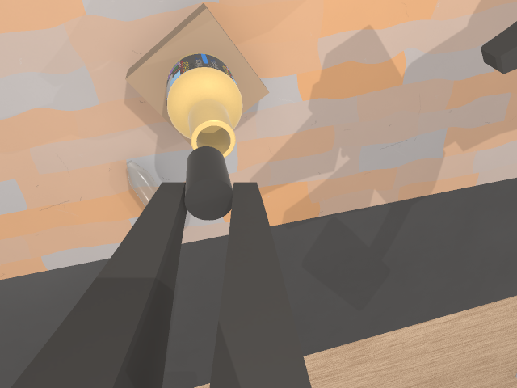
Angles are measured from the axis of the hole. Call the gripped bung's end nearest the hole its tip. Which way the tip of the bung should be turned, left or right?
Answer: It should be turned to the left.
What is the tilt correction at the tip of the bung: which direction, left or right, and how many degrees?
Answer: Left, 2°
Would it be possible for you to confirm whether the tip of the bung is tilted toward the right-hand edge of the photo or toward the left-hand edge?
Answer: It is tilted toward the right-hand edge.
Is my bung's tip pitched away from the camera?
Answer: Yes.
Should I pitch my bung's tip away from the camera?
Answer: No.
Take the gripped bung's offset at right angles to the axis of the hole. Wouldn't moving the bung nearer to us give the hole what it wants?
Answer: No
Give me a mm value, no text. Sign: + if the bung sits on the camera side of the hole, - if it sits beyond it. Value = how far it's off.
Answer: 5.5
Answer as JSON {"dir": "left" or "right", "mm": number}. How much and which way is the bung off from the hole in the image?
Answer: {"dir": "left", "mm": 4.5}
